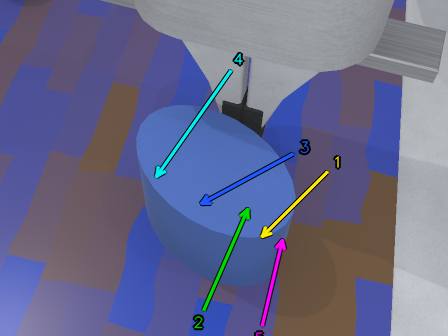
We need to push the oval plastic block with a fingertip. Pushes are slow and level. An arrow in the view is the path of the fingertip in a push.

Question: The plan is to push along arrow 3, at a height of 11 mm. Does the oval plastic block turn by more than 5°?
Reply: Yes

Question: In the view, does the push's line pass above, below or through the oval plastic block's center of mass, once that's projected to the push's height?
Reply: Above it

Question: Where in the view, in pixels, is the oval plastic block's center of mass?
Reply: (212, 197)

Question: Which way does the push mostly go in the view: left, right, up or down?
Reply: left

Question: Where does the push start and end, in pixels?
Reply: From (292, 154) to (201, 203)
